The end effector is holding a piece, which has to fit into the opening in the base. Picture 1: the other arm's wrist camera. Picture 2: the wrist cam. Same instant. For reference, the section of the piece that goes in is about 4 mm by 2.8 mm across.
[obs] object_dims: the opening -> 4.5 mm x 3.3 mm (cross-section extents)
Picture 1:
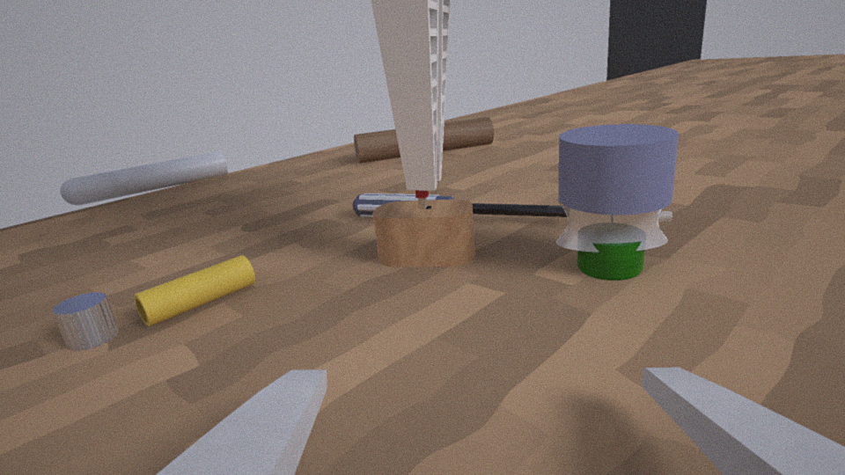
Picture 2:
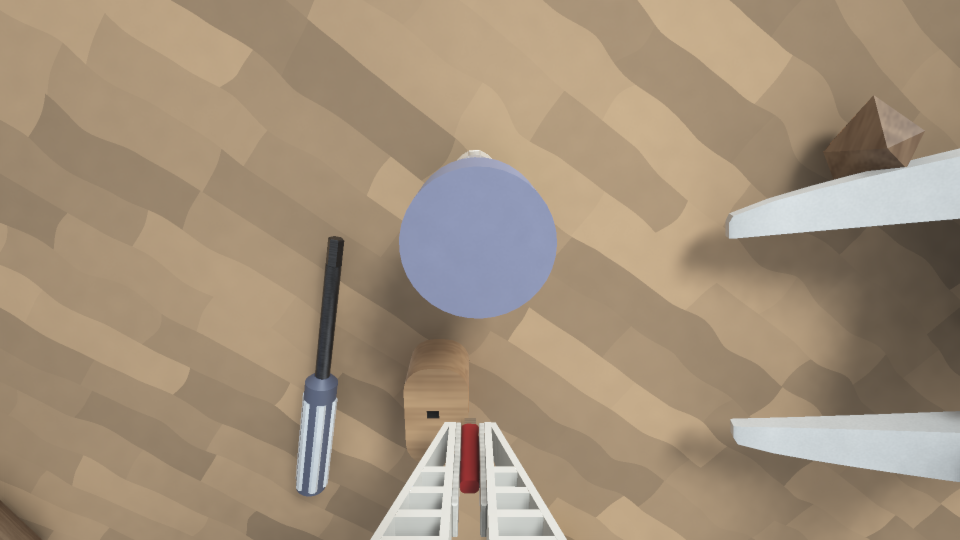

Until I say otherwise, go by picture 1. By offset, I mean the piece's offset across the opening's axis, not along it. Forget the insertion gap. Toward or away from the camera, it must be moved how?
Away from the camera
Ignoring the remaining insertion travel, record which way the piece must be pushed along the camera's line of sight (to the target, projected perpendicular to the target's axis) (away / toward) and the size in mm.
Away, 13.5 mm
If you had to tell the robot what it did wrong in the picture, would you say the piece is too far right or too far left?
I'd say it's too far left.
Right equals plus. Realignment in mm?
2.0 mm
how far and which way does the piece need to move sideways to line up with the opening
2.0 mm right
